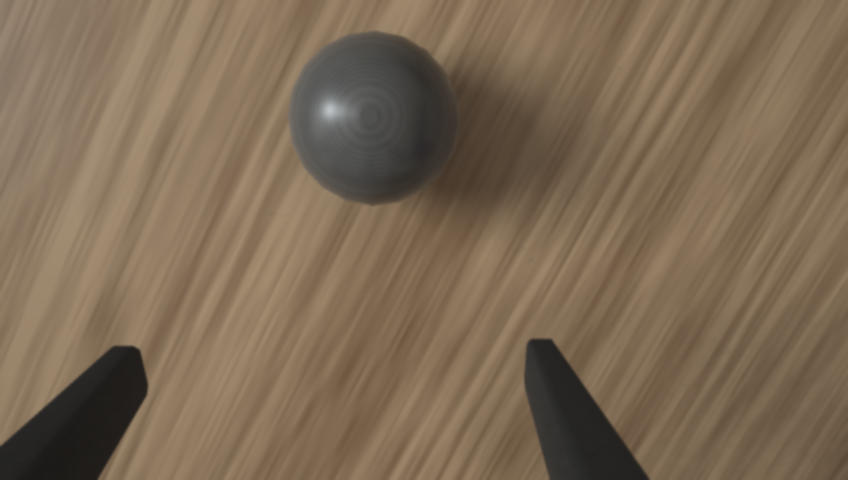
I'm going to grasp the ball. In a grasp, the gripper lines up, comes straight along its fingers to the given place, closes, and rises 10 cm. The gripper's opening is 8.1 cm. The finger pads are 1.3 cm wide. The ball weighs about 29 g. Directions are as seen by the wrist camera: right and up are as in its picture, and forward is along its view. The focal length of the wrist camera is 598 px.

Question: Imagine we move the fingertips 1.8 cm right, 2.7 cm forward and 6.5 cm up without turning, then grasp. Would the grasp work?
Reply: Yes

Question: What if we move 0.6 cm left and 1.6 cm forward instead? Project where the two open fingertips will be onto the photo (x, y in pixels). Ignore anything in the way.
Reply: (150, 354) and (490, 348)
